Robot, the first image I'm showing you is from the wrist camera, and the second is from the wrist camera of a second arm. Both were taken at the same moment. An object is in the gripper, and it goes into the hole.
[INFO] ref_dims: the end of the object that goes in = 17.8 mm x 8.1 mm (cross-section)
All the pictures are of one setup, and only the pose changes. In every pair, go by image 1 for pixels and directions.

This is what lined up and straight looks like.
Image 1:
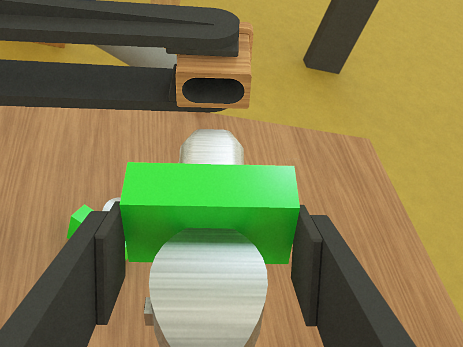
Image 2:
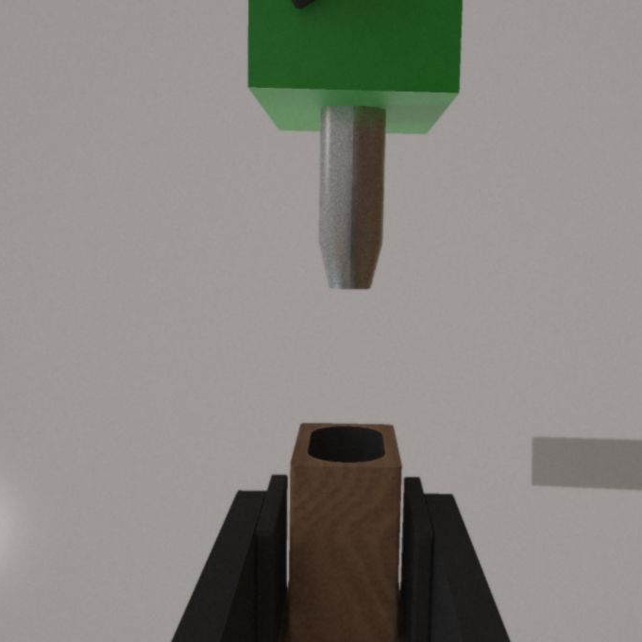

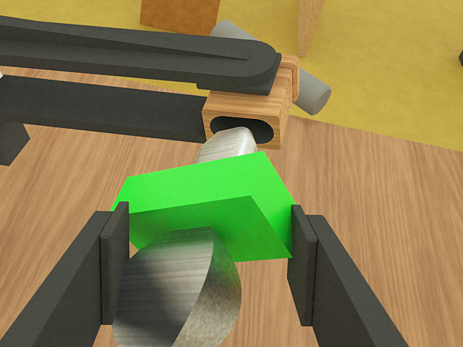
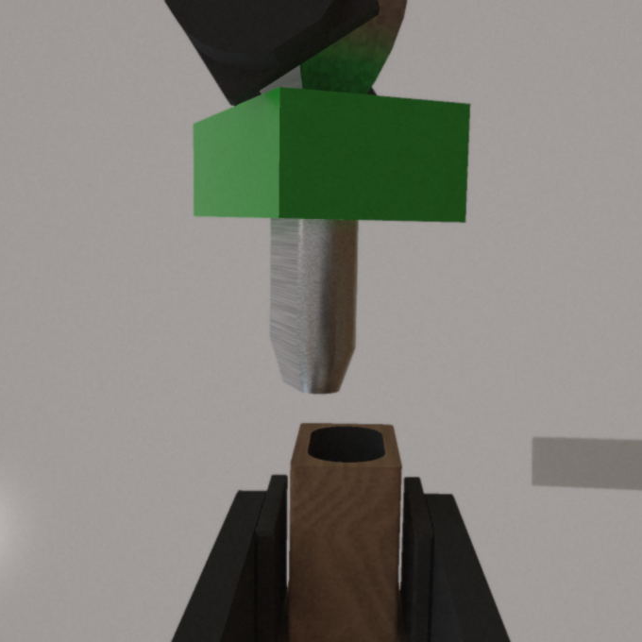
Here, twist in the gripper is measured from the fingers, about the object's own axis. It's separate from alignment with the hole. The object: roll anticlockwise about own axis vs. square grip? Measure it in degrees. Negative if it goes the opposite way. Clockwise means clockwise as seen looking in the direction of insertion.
31
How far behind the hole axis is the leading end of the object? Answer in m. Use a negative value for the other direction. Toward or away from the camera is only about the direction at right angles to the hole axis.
-0.0047
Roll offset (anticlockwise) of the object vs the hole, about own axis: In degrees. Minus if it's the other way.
23
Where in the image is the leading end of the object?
(233, 135)
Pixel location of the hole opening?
(241, 130)
